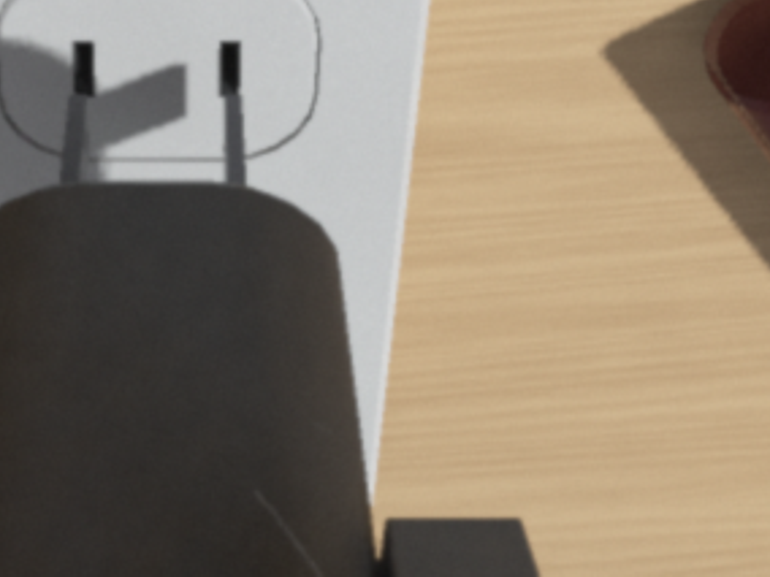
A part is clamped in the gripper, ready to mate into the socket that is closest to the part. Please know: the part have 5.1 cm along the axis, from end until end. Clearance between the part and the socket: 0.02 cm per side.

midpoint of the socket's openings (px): (156, 69)
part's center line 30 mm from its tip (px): (144, 521)
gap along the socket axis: 5.1 mm
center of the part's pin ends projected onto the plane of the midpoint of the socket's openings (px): (157, 71)
